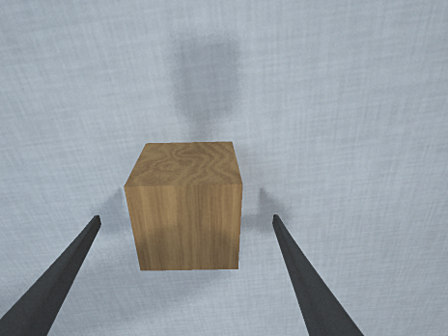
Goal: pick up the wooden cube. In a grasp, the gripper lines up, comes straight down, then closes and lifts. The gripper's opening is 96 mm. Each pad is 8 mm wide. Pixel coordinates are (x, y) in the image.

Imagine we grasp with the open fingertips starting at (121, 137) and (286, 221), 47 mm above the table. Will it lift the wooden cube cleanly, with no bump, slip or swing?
No
